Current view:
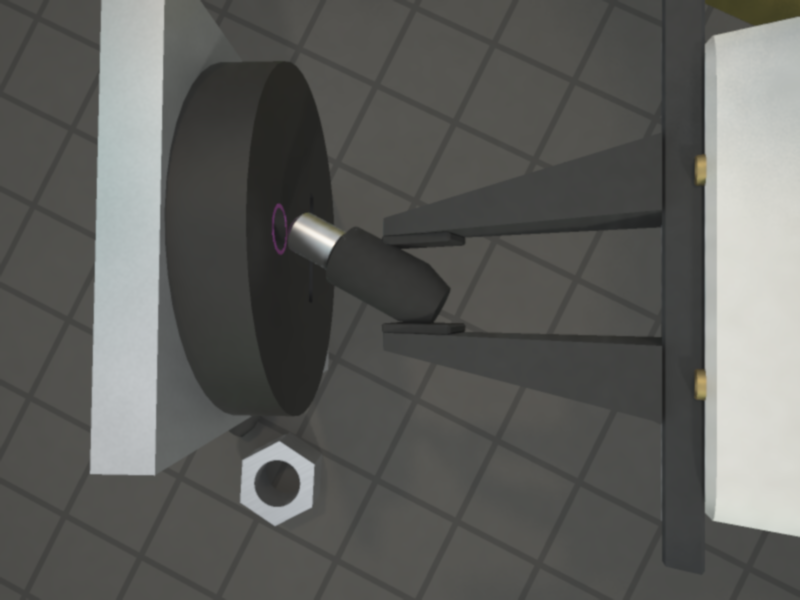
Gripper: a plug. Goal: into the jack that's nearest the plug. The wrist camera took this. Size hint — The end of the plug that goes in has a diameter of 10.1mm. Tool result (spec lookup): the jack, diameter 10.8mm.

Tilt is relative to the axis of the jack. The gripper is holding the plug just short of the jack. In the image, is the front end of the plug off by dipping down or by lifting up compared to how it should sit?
up
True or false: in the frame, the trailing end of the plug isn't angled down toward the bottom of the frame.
False
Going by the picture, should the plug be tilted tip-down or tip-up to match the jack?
tip-down
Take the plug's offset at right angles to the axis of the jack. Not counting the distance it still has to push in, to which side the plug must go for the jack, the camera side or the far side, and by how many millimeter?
To the far side, 3.9 mm.
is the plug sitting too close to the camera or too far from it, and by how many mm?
too close to the camera, 3.9 mm
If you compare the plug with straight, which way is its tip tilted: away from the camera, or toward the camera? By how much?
Away from the camera, 15 degrees
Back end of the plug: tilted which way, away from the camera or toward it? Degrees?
Toward the camera, 15°
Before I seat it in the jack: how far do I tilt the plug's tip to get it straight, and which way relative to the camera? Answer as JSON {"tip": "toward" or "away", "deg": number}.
{"tip": "toward", "deg": 15}
